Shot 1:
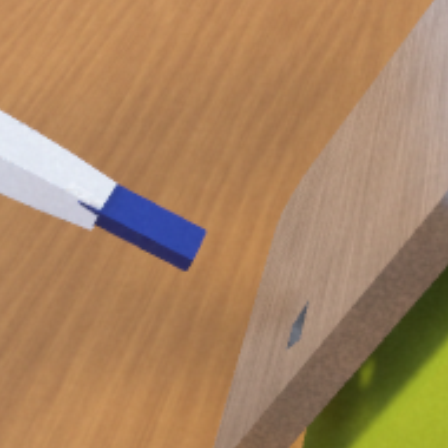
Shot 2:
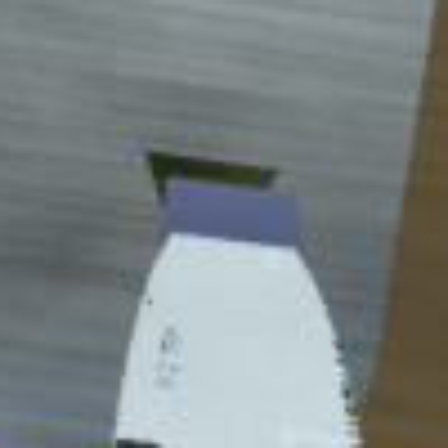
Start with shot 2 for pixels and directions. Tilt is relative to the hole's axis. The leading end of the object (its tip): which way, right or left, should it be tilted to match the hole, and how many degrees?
Left, 4°
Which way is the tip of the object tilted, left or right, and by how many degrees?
Right, 4 degrees
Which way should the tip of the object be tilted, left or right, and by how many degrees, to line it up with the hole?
Left, 4 degrees
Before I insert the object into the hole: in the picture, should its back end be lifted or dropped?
Lifted
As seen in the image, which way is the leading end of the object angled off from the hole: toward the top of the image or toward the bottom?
top
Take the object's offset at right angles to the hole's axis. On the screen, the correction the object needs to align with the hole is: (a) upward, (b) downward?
(b) downward
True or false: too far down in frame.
False
